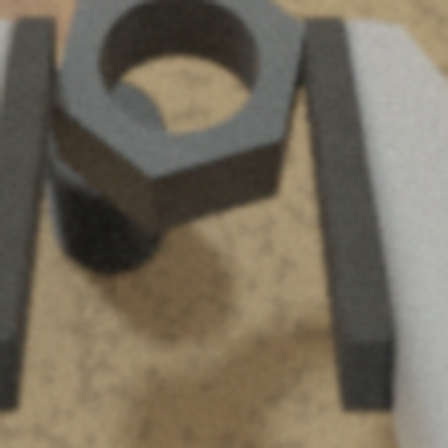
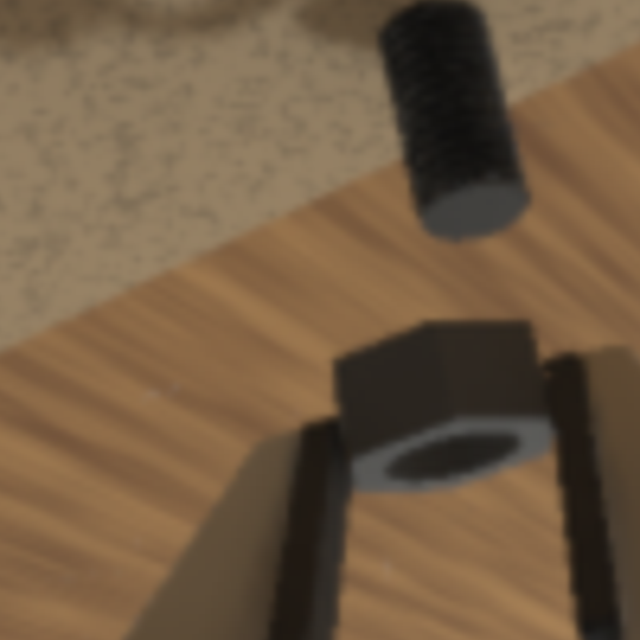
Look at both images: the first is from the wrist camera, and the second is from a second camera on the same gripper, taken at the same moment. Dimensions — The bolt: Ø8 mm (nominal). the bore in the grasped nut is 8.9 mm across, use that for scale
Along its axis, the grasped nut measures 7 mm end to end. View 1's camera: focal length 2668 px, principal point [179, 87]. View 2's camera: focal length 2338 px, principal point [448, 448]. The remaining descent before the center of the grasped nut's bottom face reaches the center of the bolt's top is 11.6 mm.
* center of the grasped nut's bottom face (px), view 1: [179, 124]
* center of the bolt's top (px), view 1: [104, 133]
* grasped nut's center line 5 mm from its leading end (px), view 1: [179, 78]
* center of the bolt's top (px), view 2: [475, 214]
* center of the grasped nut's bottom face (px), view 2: [429, 357]
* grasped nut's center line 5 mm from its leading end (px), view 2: [447, 430]
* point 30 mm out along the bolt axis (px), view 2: [572, 627]
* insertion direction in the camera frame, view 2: [-0.20, -0.90, 0.40]
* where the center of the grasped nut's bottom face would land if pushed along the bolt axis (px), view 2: [395, 201]
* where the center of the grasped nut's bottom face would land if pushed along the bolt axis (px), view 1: [179, 201]

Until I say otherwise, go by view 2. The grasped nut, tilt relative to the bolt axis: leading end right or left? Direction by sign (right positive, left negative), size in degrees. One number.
-1

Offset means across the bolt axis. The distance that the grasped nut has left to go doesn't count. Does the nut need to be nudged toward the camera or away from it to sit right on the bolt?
Away from it

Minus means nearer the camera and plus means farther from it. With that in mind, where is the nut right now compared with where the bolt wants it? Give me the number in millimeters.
-4.1 mm

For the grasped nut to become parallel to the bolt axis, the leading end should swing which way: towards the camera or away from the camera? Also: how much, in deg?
7° away

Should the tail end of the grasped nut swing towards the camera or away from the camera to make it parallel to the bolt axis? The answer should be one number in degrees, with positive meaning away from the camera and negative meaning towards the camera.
-7

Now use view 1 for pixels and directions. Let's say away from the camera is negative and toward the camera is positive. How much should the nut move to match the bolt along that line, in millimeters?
-4.7 mm
